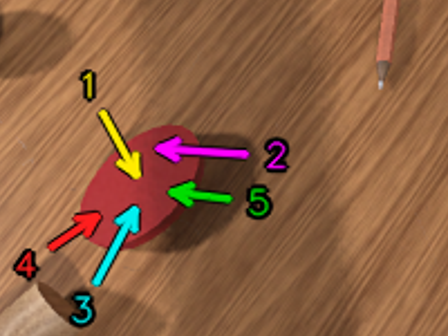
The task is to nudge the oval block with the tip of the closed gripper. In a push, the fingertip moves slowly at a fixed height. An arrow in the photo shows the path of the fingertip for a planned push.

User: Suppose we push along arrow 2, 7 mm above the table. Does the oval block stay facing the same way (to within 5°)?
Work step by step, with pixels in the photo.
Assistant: The push goes from (245, 154) to (159, 148).
In the photo, it goes mostly left.
The center of mass is at (144, 188).
The push's line passes above the center of mass.
Pushing left, above the center of mass, turns it counterclockwise.
Answer: No
